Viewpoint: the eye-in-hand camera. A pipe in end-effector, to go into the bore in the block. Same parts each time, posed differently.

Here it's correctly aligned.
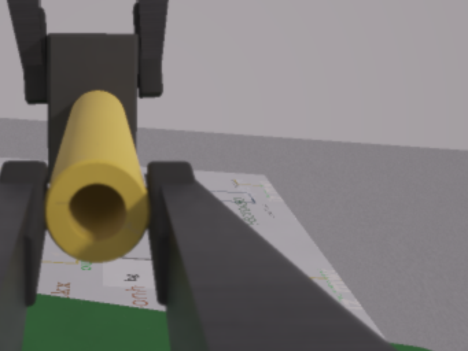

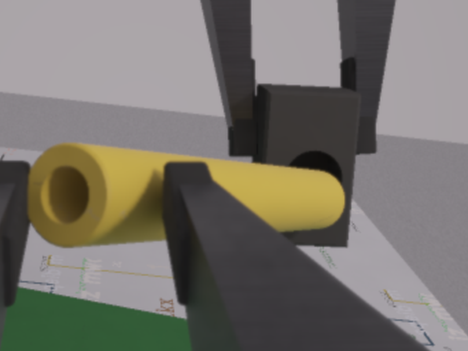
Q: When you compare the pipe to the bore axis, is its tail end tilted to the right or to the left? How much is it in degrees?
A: Left, 31°

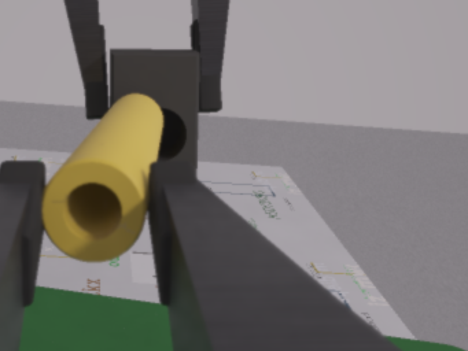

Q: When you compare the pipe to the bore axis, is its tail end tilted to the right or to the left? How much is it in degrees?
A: Left, 6°

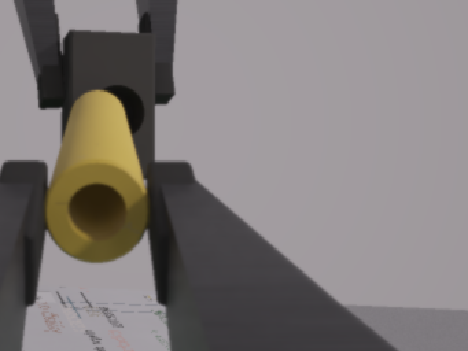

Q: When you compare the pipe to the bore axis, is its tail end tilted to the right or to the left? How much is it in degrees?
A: Left, 9°
